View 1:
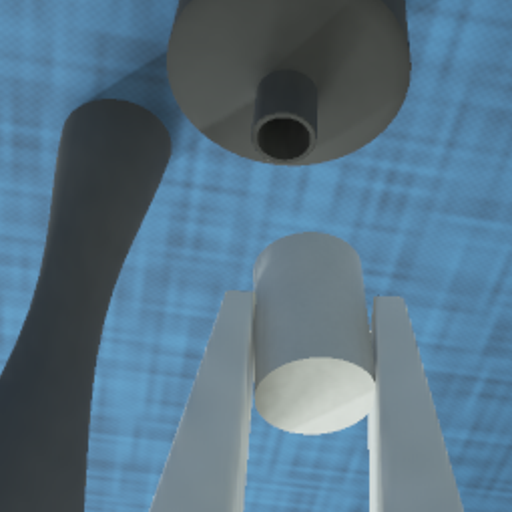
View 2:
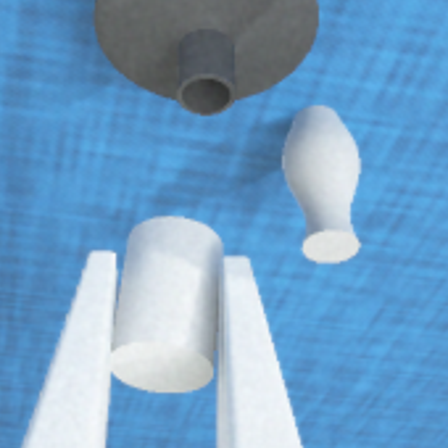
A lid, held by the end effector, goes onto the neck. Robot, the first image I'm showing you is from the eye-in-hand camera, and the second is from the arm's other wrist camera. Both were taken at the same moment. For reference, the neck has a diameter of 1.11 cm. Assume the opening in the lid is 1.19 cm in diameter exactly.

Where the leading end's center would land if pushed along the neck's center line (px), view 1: [312, 131]
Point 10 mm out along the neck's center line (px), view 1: [280, 177]
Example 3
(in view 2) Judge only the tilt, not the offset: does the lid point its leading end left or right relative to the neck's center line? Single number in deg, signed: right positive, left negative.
4
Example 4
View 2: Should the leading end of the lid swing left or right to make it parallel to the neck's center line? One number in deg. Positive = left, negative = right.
4
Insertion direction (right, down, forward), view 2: [0.02, -0.72, 0.69]
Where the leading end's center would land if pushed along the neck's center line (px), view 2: [179, 102]
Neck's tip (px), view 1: [283, 139]
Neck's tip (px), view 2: [206, 96]
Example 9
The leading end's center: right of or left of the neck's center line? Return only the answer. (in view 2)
Left
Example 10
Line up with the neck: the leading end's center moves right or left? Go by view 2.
Right
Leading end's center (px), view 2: [175, 244]
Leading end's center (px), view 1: [307, 269]
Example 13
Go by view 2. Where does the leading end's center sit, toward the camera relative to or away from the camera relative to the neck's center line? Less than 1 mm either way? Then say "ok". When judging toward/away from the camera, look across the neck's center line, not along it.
Away
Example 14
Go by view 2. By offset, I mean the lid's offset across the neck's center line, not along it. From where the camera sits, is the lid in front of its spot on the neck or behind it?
behind
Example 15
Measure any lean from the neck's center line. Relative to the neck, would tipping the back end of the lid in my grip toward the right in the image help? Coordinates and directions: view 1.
No
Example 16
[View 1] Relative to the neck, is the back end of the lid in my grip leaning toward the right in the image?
Yes
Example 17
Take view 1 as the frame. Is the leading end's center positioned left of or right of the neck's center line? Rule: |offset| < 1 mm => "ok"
Right
